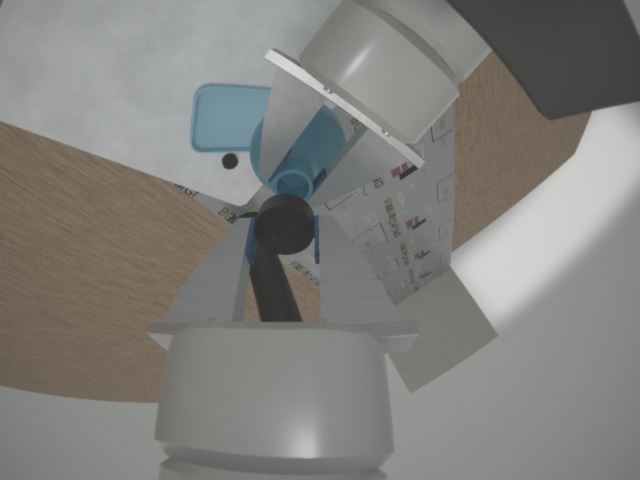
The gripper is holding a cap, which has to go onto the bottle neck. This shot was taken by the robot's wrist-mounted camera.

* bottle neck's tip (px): (292, 188)
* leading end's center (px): (286, 218)
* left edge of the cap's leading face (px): (258, 214)
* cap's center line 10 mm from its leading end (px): (284, 229)
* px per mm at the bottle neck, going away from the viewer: 1.6
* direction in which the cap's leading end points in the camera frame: [-0.01, -0.61, 0.79]
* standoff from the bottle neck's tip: 22.5 mm
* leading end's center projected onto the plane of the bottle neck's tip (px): (289, 196)
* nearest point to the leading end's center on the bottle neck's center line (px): (289, 209)
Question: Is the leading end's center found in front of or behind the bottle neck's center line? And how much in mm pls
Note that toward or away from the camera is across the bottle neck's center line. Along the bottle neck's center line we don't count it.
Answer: behind, 5.7 mm
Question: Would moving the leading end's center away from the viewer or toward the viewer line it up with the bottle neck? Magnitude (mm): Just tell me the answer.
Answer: toward, 5.7 mm
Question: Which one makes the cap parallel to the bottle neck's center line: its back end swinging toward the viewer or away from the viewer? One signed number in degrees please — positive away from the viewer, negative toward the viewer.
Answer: 0
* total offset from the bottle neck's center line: 5.8 mm
